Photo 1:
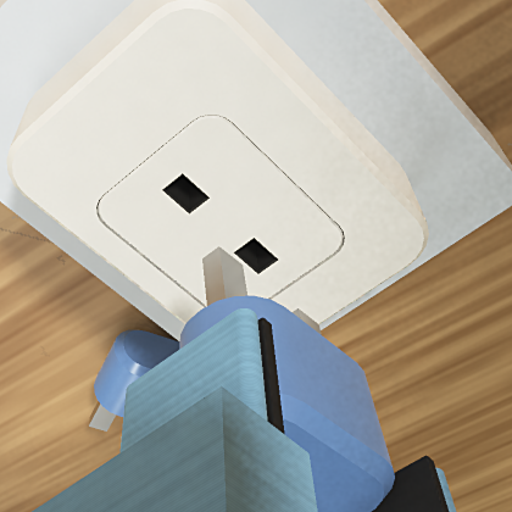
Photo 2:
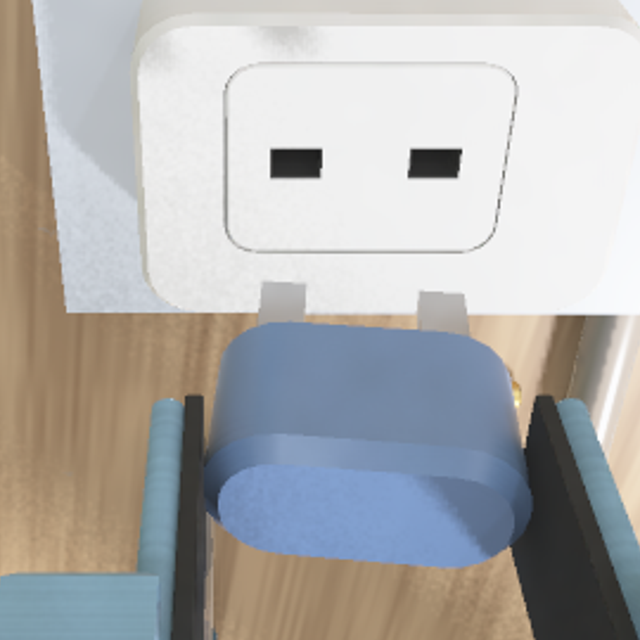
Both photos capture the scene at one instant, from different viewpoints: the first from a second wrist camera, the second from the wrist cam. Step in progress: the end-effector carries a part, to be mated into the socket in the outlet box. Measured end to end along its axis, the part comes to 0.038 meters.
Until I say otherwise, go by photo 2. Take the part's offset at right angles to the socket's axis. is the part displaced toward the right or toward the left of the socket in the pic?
toward the left

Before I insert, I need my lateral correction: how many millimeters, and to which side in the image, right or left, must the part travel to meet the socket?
4.0 mm, right

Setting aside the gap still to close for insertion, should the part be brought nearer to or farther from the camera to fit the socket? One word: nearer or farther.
nearer

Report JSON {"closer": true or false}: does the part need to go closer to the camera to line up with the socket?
{"closer": true}

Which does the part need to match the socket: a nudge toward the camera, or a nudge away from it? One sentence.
It needs a nudge toward the camera.

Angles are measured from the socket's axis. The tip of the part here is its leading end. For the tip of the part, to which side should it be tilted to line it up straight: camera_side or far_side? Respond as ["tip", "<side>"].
["tip", "camera_side"]

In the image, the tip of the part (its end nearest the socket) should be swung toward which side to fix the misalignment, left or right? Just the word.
left
